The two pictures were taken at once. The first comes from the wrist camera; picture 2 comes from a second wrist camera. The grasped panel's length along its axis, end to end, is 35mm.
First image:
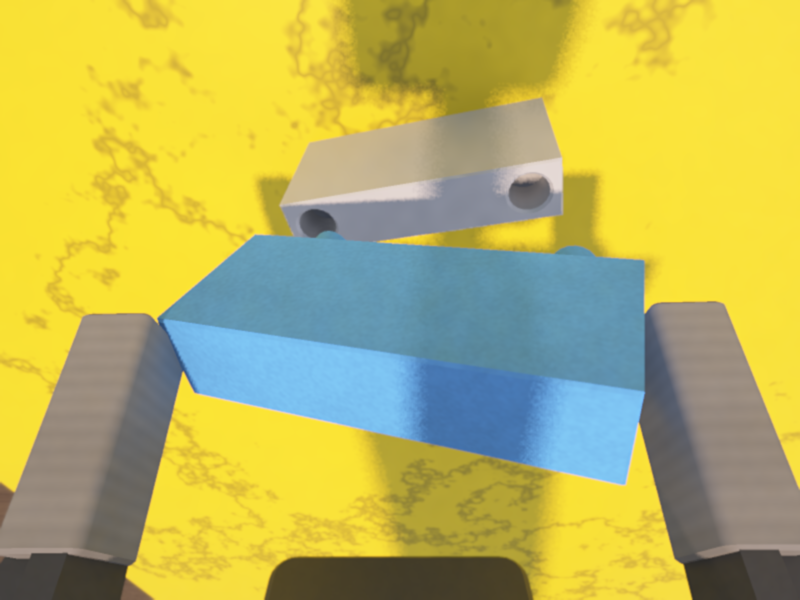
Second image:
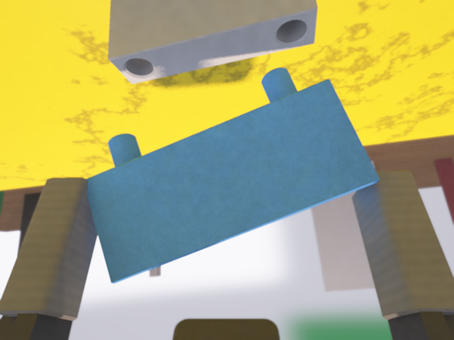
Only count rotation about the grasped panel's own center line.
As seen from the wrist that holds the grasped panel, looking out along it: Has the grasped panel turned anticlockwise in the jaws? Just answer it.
yes
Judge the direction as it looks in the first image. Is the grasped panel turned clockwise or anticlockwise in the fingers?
anticlockwise
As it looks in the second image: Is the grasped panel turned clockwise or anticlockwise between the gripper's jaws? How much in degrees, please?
anticlockwise, 6°
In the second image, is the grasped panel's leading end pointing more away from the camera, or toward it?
away
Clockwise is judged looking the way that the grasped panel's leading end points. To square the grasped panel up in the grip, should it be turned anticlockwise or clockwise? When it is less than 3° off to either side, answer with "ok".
clockwise
